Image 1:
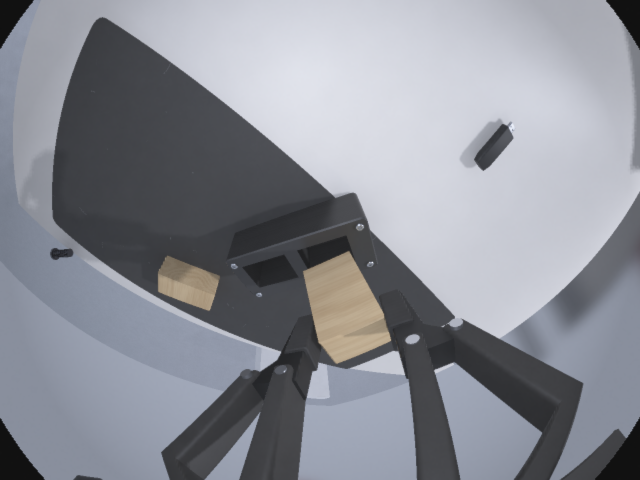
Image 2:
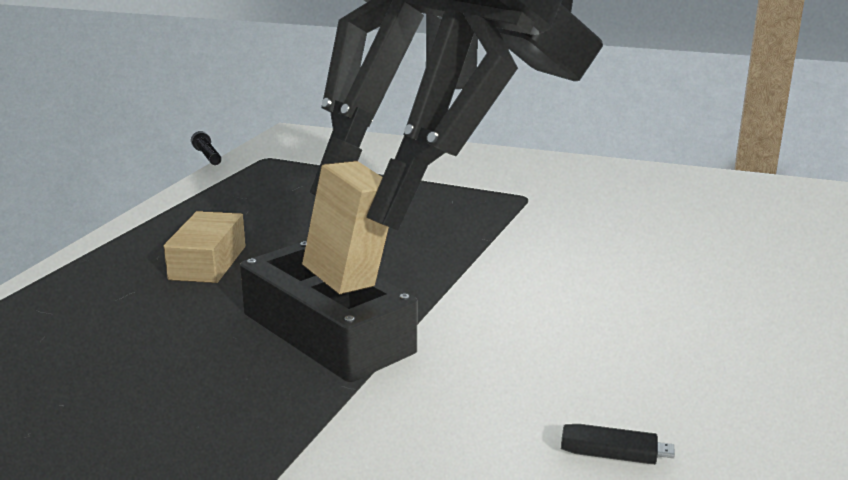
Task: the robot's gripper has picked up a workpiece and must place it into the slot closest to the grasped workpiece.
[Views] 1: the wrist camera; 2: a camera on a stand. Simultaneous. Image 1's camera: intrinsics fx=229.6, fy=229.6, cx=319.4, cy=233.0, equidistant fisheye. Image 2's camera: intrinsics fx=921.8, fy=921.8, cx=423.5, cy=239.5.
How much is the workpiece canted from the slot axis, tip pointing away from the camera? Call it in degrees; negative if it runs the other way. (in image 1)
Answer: 11
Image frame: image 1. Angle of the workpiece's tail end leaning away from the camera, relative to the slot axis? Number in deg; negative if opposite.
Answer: -11
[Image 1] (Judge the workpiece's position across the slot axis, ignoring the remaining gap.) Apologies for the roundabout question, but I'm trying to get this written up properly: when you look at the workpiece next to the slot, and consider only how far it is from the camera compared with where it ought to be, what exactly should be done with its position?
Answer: Move it closer to the camera
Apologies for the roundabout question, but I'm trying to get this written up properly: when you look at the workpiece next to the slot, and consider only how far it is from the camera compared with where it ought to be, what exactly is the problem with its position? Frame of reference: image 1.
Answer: It's too far from the camera
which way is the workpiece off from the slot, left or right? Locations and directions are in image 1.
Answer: right
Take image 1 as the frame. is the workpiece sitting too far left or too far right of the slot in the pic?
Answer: too far right
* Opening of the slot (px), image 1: [327, 256]
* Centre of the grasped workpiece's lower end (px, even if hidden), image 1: [331, 273]
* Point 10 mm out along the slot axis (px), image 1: [328, 267]
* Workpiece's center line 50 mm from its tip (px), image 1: [356, 337]
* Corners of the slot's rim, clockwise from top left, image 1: [296, 250], [346, 235], [355, 261], [310, 274]
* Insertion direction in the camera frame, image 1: [-0.07, -0.62, 0.78]
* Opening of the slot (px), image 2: [348, 290]
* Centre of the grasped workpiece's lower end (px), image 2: [338, 276]
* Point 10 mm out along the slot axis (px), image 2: [347, 272]
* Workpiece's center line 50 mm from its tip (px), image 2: [358, 182]
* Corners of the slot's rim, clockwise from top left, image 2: [310, 286], [348, 273], [387, 293], [348, 309]
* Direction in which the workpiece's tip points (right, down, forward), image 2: [-0.23, 0.88, 0.41]
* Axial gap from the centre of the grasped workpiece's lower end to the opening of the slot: 9.9 mm
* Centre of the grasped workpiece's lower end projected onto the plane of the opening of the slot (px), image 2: [338, 294]
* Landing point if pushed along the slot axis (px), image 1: [330, 262]
